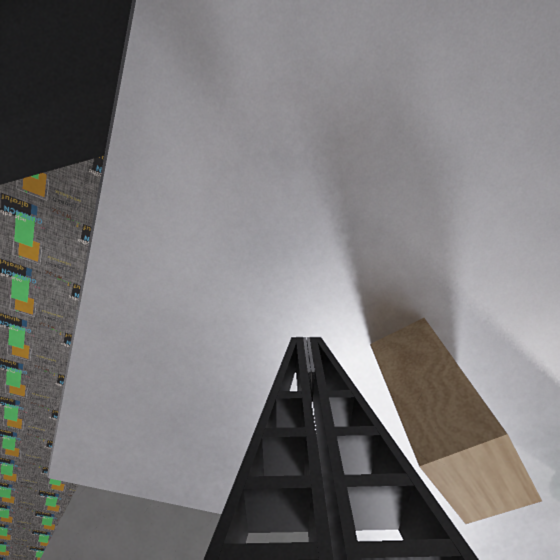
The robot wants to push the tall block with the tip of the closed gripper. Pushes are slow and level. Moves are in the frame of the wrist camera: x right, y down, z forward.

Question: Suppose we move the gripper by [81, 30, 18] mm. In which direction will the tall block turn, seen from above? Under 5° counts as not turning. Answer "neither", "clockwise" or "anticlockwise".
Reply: clockwise
